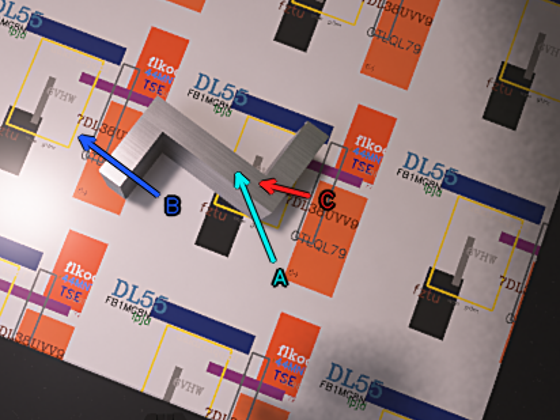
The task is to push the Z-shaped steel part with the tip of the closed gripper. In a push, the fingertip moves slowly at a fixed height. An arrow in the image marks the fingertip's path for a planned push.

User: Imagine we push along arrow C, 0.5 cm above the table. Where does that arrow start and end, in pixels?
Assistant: From [308, 195] to [262, 183]

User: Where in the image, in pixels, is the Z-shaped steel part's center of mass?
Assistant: [210, 163]

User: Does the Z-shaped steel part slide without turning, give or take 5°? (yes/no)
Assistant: yes
